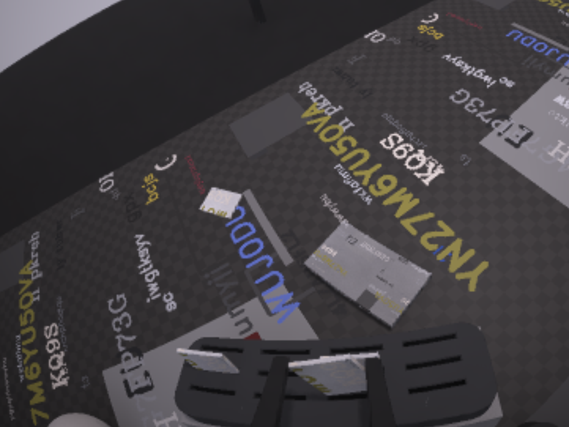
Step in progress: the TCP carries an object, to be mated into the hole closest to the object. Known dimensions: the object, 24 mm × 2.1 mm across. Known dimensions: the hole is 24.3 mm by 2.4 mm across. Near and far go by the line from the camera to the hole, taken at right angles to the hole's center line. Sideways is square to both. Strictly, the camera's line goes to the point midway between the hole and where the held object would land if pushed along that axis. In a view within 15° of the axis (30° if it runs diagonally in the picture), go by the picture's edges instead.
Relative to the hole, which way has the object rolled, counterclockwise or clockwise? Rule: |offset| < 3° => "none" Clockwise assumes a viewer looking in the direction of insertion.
none
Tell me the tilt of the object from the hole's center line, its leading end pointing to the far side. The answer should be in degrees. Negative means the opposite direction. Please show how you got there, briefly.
Leading end at (354, 390)
30 mm back along its center line: (320, 363)
If it were straight, that would be at (340, 365)
The difference has a component of 11.3 px to the far side
At about 2.42 px/mm, that's 11.3 / 2.42 = 4.7 mm
Its back end leans asin(4.7 / 30) = 9° that way, so its leading end points to the near side
Answer: -9
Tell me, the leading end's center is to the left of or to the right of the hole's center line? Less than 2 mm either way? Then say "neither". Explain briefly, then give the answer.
Leading end at (354, 390), hole at (356, 396)
Gap along the axis ≈ 11.1 mm
Pushed straight in, it lands at (358, 397)
Its miss has a component of 1.4 px right
Scale that way ≈ 2.31 px/mm
Offset = 1.4 / 2.31 = 0.6 mm
Answer: neither
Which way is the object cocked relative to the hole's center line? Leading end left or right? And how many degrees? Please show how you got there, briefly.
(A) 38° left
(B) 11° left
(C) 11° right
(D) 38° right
Leading end at (354, 390)
30 mm back along its center line: (320, 363)
If it were straight, that would be at (340, 365)
The difference has a component of 16.8 px left
At about 2.84 px/mm, that's 16.8 / 2.84 = 5.9 mm
Its back end leans asin(5.9 / 30) = 11° that way, so its leading end points right
Answer: C
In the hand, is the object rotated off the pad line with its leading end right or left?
right
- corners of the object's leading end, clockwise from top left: (327, 391), (382, 383), (382, 387), (327, 395)
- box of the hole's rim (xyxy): [328, 391, 385, 399]
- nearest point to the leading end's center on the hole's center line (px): (352, 388)
